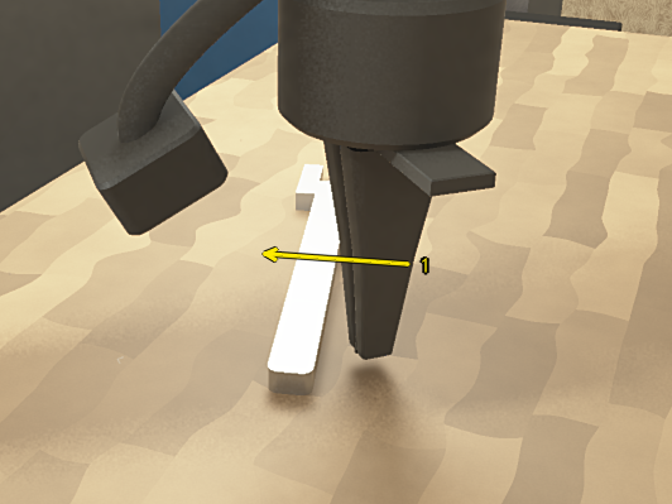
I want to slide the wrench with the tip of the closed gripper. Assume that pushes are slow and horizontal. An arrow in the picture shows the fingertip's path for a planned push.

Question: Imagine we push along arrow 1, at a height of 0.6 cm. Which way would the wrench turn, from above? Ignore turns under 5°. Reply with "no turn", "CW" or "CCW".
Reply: CW
